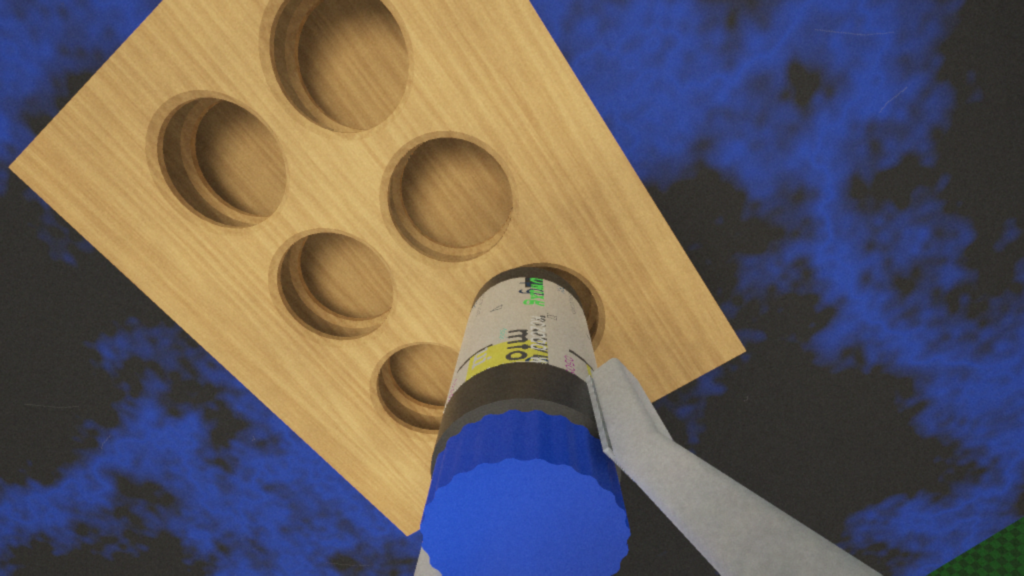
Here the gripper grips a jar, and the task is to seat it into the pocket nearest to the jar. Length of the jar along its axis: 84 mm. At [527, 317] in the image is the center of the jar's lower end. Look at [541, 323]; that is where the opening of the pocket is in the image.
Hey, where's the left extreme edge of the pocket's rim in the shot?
[483, 325]

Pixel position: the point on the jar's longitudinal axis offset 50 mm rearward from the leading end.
[525, 411]

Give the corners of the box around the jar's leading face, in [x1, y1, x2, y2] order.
[477, 270, 576, 360]

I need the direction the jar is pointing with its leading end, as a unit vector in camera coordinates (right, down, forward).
[0.04, -0.39, 0.92]

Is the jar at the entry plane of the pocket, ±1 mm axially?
yes

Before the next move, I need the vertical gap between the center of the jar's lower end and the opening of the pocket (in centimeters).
0.05 cm

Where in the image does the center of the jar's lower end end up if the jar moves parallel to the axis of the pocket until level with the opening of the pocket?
[527, 316]

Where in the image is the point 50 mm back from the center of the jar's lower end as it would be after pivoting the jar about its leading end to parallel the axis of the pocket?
[528, 408]

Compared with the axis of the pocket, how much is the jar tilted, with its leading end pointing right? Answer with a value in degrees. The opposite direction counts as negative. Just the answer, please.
1

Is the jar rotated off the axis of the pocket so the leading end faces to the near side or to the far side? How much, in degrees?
near side, 1°

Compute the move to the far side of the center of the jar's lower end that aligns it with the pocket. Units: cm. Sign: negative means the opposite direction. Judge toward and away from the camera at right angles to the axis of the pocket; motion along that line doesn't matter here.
0.26

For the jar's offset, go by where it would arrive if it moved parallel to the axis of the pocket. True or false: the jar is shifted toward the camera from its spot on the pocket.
True
